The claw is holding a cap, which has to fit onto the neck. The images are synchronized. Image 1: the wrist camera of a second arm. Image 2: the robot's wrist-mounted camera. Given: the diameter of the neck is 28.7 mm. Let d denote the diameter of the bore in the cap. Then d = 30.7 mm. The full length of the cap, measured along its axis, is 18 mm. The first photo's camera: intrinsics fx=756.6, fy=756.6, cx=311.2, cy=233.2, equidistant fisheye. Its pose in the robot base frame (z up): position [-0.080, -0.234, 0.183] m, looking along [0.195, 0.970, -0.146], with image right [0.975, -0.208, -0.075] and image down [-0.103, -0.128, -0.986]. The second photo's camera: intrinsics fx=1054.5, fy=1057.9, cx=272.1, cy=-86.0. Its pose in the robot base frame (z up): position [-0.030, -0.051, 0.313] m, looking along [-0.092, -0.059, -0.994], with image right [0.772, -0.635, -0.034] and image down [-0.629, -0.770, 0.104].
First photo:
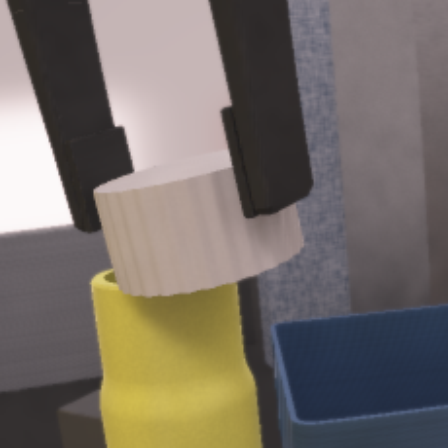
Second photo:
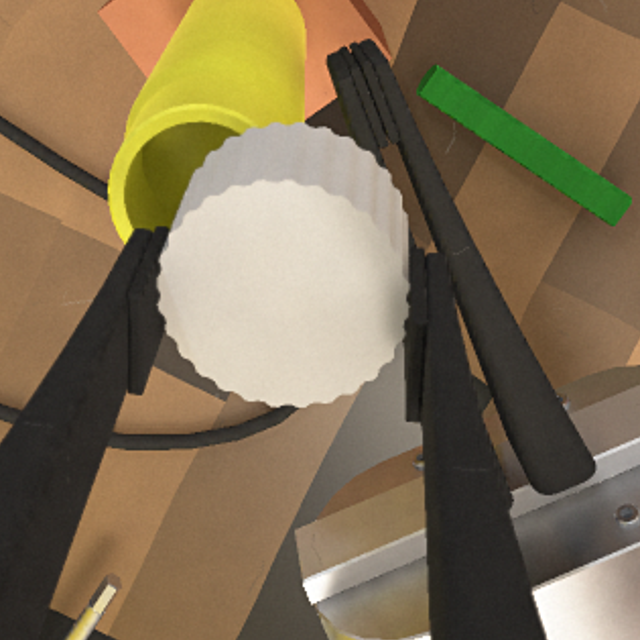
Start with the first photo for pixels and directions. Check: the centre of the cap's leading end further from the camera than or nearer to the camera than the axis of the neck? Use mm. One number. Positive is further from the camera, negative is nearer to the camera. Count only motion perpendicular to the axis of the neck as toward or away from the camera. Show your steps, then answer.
The first photo: leading end at [210, 262], neck at [162, 271]
The second photo: leading end at [293, 227], neck at [199, 196]
Let g be the gap along the axis, d the offset away from the first photo's camera, and s the offset to the right in the first photo
s ≈ 9.2 mm
In the first photo it looks 0.6 mm out along the axis: 0.98 g + 0.18 d - 0.01 s = 0.6
In the second photo it looks 15.0 mm across the axis (right is positive): -0.8 d + 0.6 s = 15.0
Solving: g = 2.9 mm, d = -11.8 mm
Answer: -11.8
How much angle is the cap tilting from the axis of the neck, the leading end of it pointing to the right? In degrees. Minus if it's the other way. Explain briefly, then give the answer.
Leading end at [210, 262]
10 mm back along its center line: [197, 209]
If it were straight, that would be at [205, 207]
The difference has a component of 7.8 px to the left
At about 5.58 px/mm, that's 7.8 / 5.58 = 1.4 mm
Its rear end leans asin(1.4 / 10) = 8° that way, so its leading end points to the right
Answer: 8
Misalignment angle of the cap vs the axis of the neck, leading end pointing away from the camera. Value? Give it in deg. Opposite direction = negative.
3
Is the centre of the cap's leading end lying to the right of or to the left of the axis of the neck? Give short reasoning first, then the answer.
Leading end at [210, 262], neck at [162, 271]
Gap along the axis ≈ 2.8 mm
Pushed straight on, it lands at [212, 277]
Its miss has a component of 48.4 px to the right
Scale that way ≈ 5.27 px/mm
Offset = 48.4 / 5.27 = 9.2 mm
Answer: Right
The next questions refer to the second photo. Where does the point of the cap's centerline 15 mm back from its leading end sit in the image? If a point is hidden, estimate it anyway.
[283, 284]
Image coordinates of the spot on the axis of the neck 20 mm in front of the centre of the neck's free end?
[184, 250]
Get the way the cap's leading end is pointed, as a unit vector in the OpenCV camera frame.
[0.11, -0.23, 0.97]
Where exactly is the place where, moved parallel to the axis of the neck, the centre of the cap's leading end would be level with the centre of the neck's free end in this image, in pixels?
[293, 220]
